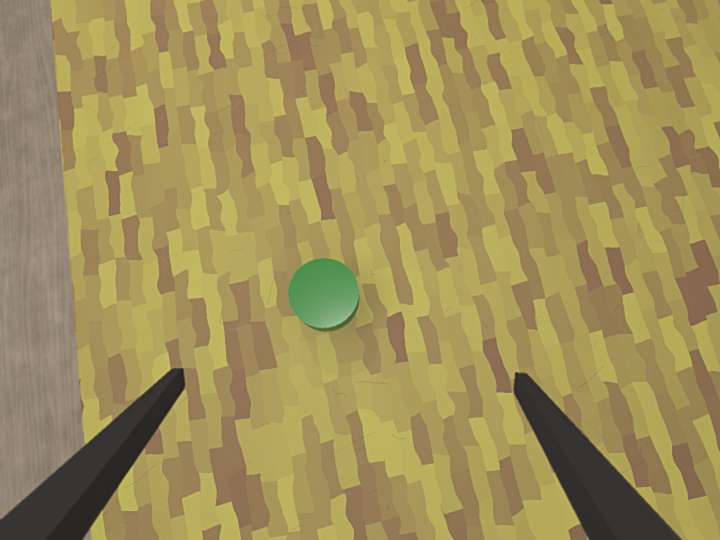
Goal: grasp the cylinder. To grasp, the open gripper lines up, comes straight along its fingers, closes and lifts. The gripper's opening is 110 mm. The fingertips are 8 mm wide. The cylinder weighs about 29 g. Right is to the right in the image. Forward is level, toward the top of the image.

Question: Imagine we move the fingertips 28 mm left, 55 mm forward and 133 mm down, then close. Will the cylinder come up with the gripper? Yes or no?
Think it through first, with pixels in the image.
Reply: Open fingertips: (225, 289) and (400, 291)
Their height above the table: 10 mm
Way in: clear.
The fingers overlap it by 17 mm from their tips.
Width at the pads: 42 mm
Once gripped, the pads press on it head-on.
Weight: about 29 g
Center of mass: (325, 295)
The pads can hold that.
Answer: Yes

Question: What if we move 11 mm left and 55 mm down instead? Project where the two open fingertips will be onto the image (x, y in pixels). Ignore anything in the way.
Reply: (204, 378) and (452, 381)

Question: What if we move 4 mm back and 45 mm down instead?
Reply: (222, 388) and (483, 391)

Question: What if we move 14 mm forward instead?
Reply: (187, 335) and (511, 339)

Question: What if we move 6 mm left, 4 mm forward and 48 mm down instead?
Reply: (213, 368) and (467, 371)

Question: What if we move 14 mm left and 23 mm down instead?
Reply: (169, 377) and (457, 381)

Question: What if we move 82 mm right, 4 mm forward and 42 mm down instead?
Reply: (417, 369) and (683, 372)

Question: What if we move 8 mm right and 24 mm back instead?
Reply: (201, 453) and (543, 459)
